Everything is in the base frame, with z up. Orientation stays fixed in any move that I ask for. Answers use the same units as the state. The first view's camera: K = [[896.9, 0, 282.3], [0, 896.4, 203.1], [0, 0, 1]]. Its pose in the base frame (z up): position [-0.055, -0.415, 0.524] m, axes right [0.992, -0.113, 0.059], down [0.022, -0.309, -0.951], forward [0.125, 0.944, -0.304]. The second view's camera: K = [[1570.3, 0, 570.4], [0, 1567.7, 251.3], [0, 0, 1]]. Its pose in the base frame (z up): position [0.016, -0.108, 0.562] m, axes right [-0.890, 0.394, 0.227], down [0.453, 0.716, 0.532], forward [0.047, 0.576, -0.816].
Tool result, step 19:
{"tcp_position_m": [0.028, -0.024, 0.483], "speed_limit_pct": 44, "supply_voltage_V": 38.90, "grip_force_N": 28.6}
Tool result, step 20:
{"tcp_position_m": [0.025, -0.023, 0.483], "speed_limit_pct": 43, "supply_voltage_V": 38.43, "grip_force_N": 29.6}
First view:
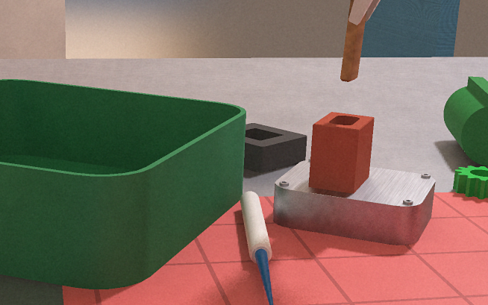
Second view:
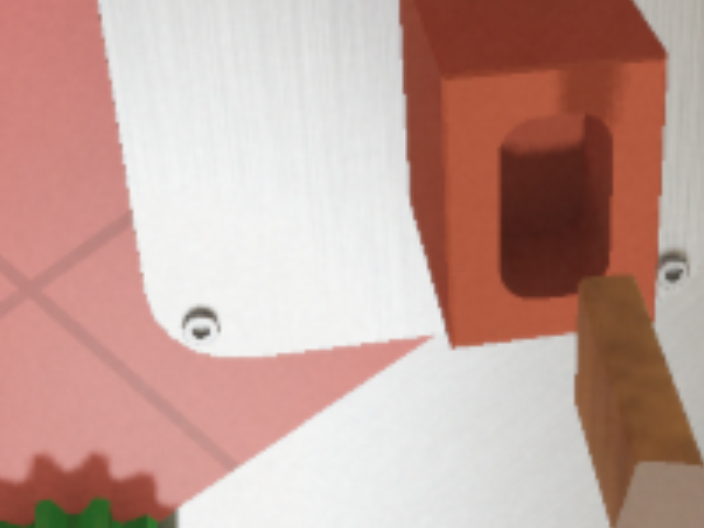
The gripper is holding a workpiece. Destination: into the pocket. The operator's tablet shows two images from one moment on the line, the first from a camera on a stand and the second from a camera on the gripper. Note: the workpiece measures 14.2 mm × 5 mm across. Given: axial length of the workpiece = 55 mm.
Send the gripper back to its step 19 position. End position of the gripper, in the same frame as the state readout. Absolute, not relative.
[0.028, -0.024, 0.483]
